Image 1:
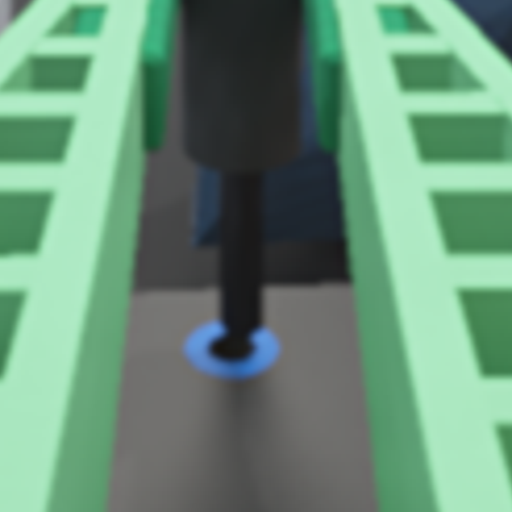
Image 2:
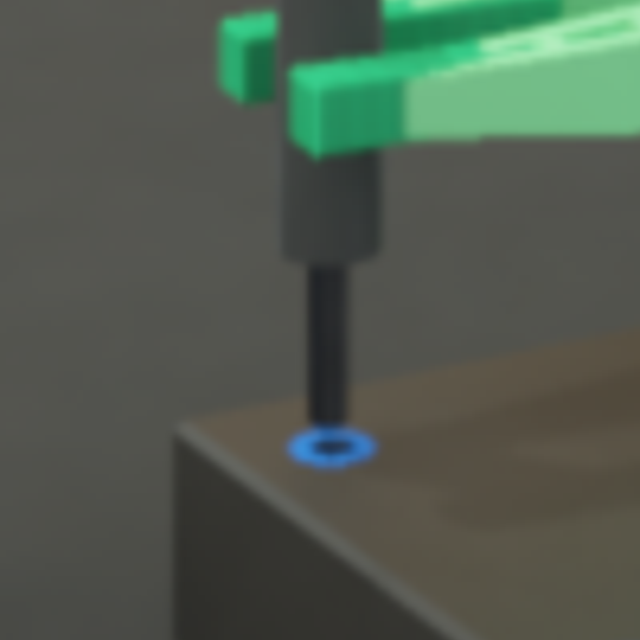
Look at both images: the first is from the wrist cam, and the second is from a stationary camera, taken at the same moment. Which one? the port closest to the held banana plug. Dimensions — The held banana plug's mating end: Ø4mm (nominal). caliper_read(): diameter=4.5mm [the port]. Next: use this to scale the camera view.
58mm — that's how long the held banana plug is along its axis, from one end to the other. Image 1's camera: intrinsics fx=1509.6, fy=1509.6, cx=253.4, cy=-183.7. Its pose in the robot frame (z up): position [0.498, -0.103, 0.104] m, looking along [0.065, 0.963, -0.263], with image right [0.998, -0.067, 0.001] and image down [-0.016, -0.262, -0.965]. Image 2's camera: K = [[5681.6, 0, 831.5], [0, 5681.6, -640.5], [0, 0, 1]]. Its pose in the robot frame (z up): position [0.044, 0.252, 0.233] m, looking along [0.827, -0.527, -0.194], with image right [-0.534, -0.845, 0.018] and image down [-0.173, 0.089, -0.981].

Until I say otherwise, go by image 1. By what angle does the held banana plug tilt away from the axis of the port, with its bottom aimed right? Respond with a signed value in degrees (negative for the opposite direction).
0.0

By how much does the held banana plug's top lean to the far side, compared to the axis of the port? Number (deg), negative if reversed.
0.0
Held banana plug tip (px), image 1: (242, 329)
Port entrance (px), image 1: (231, 348)
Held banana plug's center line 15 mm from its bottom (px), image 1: (242, 176)
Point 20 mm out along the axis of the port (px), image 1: (231, 142)
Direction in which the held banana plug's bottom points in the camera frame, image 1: [0.00, 0.96, 0.26]
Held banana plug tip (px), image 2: (328, 425)
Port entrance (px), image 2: (332, 447)
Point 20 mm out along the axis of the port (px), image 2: (332, 250)
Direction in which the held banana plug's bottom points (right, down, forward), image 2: [-0.02, 0.98, 0.19]
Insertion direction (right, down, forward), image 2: [-0.02, 0.98, 0.19]
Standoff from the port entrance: 2 mm
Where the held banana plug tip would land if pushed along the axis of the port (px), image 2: (328, 444)
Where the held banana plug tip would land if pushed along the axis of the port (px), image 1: (242, 348)
